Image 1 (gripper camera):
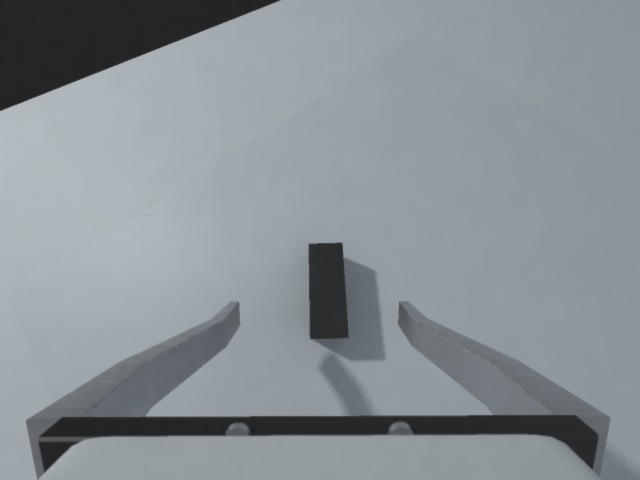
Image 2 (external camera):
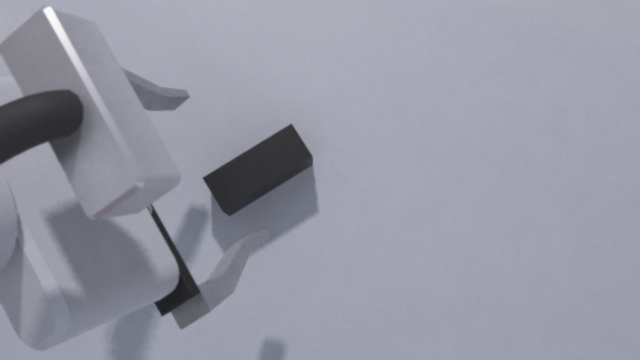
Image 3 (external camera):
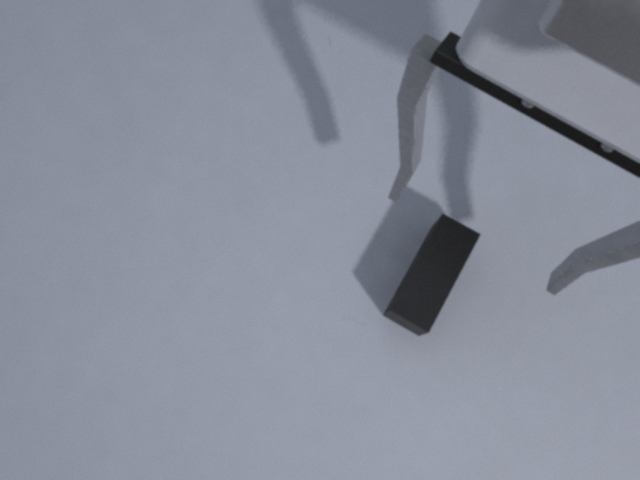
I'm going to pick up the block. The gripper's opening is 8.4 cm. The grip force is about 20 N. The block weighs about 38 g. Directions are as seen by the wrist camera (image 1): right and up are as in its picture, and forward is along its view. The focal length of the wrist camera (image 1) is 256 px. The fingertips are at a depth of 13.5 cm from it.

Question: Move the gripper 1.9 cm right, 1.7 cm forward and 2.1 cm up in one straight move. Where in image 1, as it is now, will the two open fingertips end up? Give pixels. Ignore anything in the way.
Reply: (280, 269) and (421, 269)

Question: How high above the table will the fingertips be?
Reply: 4.5 cm

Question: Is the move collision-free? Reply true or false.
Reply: true
